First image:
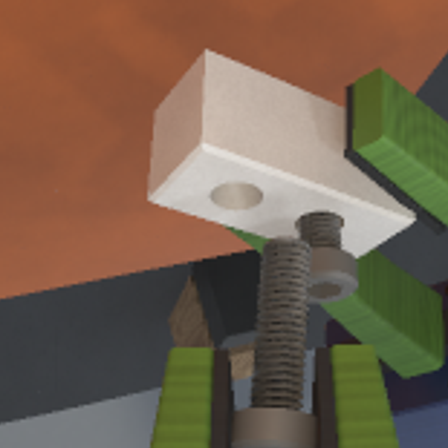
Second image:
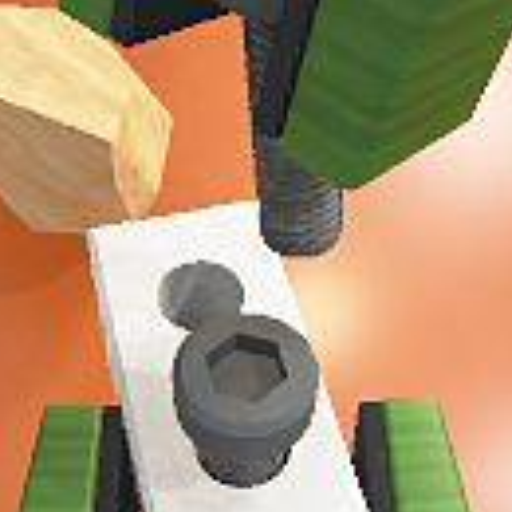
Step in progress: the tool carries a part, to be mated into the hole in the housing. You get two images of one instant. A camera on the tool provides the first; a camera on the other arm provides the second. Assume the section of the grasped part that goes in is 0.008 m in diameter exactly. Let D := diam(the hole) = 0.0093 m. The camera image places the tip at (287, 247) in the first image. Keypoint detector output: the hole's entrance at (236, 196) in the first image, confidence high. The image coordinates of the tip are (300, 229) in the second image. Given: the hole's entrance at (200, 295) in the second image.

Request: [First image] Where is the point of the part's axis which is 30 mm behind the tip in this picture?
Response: (274, 432)
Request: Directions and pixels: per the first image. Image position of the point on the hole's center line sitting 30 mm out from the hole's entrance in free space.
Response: (236, 358)
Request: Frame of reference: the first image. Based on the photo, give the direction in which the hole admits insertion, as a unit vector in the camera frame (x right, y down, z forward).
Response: [-0.02, -0.87, 0.49]
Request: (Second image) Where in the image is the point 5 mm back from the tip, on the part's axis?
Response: (299, 191)
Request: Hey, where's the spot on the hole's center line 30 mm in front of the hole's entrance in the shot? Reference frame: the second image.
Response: (196, 77)
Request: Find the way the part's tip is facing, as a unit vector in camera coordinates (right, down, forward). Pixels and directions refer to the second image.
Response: [0.07, 0.67, 0.74]
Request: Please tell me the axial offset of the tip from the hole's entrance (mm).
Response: 13 mm
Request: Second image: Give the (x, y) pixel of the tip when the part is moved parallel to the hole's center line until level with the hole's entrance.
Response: (292, 310)
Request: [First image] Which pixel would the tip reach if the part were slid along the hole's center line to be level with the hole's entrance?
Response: (284, 179)
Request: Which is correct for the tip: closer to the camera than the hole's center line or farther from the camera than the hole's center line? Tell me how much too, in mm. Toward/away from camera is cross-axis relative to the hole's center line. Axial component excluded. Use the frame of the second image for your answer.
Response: Closer, 2 mm
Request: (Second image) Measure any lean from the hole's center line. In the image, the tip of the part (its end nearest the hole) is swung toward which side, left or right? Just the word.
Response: right
